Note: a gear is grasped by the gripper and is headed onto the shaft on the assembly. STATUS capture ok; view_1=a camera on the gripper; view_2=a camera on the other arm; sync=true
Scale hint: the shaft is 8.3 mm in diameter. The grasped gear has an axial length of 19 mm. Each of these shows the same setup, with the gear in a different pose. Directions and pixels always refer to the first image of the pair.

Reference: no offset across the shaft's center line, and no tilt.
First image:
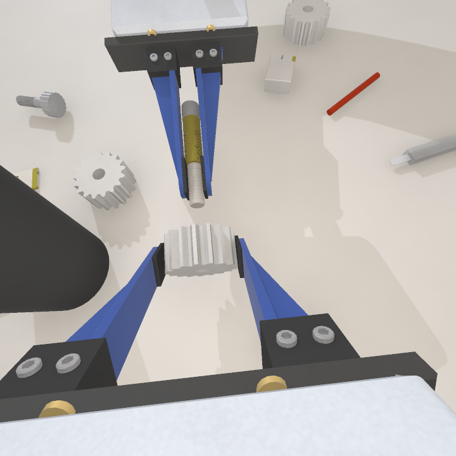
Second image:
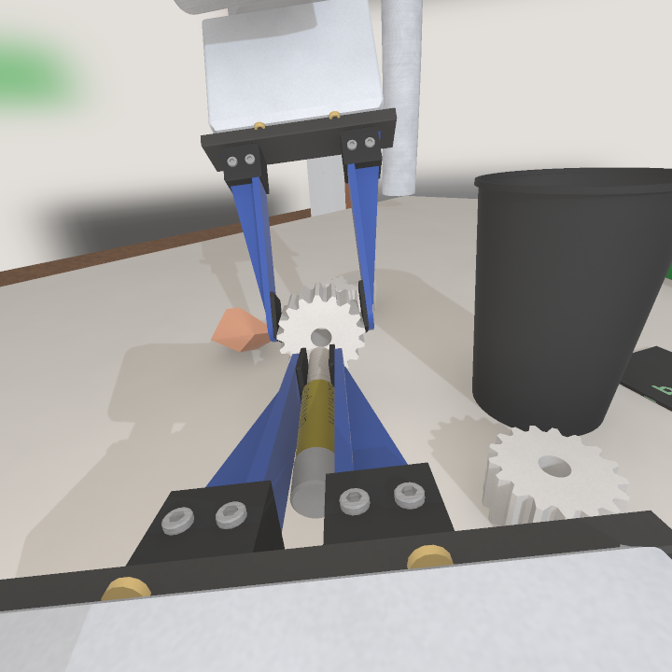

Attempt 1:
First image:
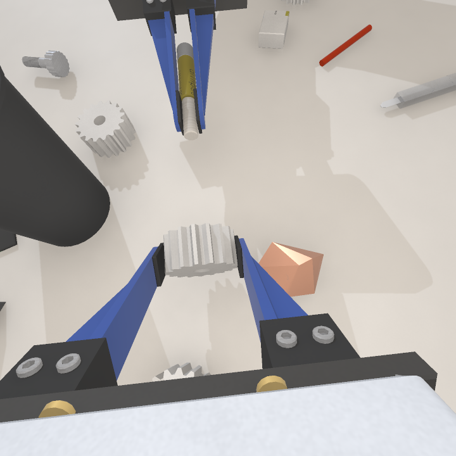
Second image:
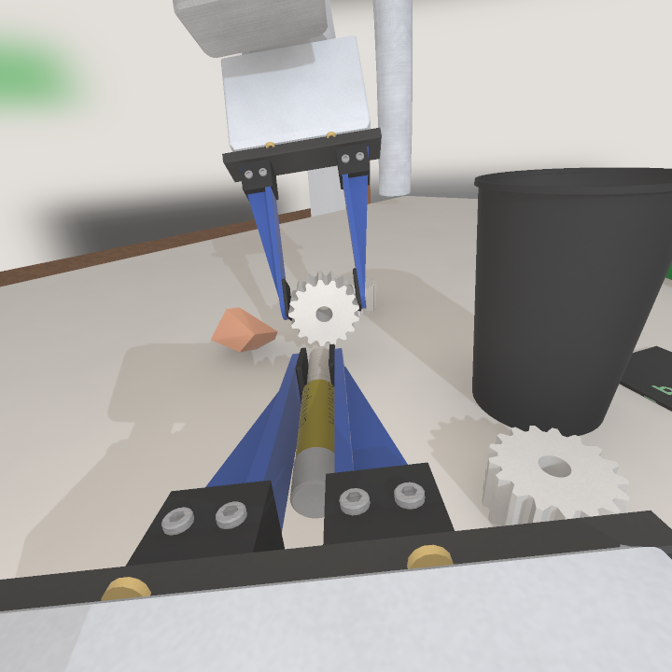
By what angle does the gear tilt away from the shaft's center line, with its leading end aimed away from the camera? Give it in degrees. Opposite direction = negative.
0
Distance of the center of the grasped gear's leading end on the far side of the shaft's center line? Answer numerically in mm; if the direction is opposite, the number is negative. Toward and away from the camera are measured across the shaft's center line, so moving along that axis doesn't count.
5
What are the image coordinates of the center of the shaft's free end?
x=191, y=136
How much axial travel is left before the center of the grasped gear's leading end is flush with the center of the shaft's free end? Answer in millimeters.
58 mm

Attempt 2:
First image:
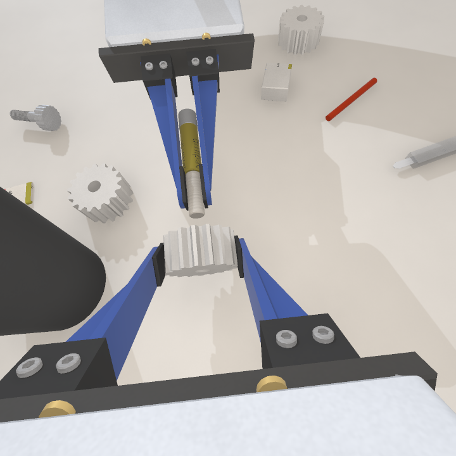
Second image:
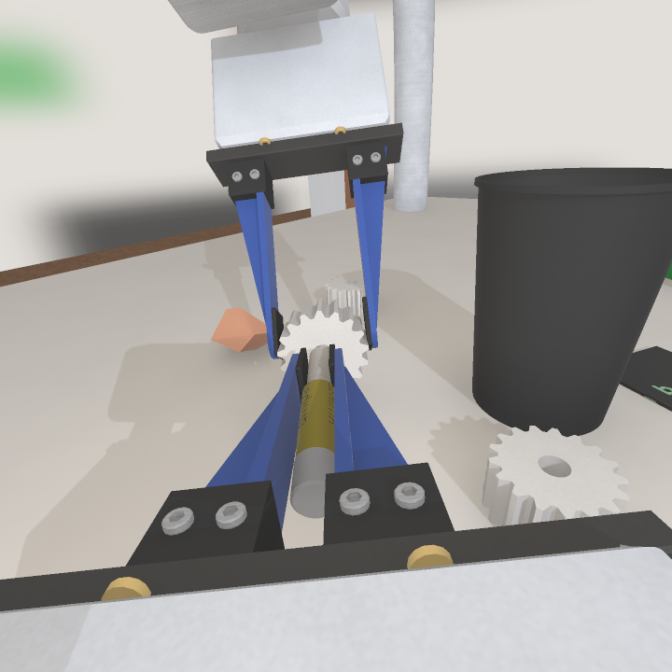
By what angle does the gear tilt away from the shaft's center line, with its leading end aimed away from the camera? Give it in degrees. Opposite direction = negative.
-4
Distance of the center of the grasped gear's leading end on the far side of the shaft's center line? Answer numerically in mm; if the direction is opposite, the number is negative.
4
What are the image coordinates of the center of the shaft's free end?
x=197, y=215
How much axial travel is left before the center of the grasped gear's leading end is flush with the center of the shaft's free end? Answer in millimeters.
9 mm
